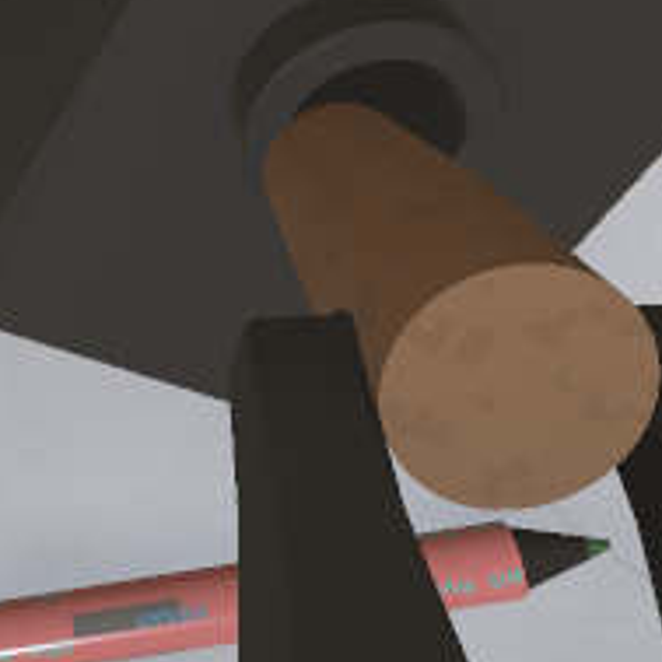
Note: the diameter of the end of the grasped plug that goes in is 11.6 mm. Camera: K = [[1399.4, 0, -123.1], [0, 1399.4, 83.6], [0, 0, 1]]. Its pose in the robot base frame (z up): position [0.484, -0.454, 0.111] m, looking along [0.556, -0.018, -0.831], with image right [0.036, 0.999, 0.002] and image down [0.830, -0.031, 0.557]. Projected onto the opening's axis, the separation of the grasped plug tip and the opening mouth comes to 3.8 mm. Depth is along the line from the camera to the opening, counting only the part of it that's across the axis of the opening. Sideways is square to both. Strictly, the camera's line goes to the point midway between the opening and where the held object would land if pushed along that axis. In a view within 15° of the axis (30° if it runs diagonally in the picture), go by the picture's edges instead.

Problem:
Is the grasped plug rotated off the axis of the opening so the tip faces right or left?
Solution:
left

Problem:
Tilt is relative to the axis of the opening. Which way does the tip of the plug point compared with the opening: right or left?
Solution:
Left

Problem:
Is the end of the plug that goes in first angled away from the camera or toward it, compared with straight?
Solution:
away

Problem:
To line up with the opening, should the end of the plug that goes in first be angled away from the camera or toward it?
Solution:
toward

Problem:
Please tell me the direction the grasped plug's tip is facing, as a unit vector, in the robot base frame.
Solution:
[0.29, 0.02, -0.96]

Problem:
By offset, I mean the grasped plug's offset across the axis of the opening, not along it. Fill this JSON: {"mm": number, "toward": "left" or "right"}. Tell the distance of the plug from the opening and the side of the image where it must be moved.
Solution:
{"mm": 3.2, "toward": "right"}

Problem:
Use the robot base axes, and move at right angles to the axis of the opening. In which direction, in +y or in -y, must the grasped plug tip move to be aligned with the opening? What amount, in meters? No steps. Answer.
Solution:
+y, 0.0036 m

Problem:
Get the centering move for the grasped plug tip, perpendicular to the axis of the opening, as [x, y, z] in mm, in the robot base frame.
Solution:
[0.0, 3.6, 0.0]
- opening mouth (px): (375, 134)
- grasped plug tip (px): (336, 171)
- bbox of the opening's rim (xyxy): [285, 59, 467, 205]
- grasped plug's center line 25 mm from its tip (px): (490, 357)
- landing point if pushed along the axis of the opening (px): (320, 136)
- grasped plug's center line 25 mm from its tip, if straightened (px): (476, 481)
